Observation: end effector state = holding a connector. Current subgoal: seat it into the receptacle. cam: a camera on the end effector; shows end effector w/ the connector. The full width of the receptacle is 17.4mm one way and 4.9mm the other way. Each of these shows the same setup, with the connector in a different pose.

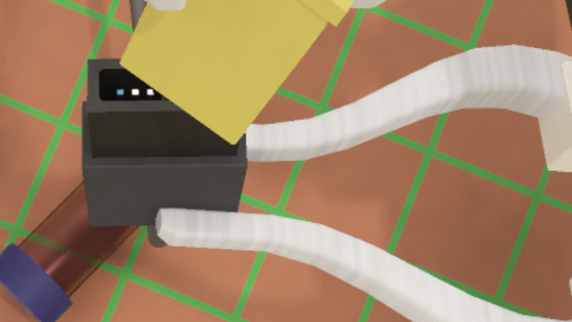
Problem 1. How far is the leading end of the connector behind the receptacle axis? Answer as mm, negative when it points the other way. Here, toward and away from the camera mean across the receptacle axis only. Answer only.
-5.4
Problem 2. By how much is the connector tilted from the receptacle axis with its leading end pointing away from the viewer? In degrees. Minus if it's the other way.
-3
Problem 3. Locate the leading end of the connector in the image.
(184, 94)
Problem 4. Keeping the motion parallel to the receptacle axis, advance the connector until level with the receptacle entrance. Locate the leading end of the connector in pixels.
(182, 121)

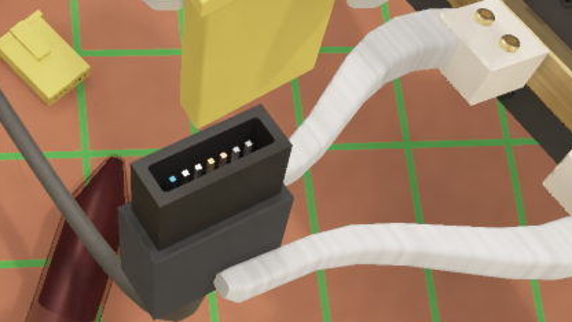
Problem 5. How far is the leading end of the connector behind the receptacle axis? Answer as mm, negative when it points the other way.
3.3
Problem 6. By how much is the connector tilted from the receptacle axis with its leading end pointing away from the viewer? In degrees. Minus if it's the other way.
11
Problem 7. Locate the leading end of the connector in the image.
(246, 85)
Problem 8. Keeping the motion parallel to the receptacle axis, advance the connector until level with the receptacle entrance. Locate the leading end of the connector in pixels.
(238, 137)

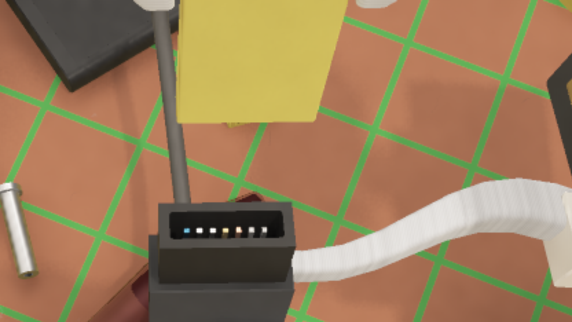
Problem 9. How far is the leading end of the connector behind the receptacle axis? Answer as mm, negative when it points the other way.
0.0
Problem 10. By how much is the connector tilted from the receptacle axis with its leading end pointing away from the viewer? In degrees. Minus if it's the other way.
0
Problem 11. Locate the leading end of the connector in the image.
(244, 109)
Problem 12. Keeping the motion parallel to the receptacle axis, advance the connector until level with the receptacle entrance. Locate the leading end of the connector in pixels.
(226, 224)
